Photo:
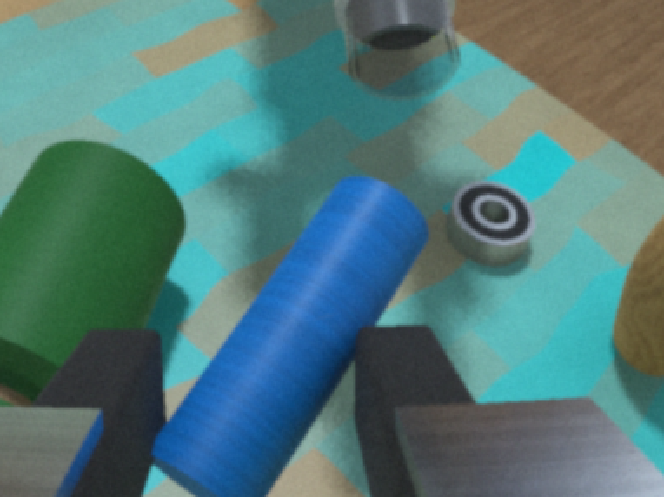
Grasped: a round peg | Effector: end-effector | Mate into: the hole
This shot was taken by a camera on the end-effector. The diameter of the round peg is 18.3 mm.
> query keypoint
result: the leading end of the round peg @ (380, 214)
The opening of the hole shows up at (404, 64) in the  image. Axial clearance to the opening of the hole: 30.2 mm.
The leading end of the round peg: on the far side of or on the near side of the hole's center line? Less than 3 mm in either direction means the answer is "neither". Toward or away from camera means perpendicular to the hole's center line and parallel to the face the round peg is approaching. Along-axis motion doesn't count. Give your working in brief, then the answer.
Leading end at (380, 214), hole at (404, 64)
Gap along the axis ≈ 30.2 mm
Pushed straight in, it lands at (367, 82)
Its miss has a component of 13.5 px to the far side
Scale that way ≈ 3.49 px/mm
Offset = 13.5 / 3.49 = 3.9 mm
So: far side

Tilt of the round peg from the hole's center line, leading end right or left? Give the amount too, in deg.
right, 32°
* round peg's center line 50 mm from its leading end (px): (215, 460)
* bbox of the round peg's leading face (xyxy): [334, 176, 428, 250]
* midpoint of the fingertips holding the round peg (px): (259, 376)
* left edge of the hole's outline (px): (355, 70)
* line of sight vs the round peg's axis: 59°
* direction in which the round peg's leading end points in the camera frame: [0.53, -0.74, 0.41]
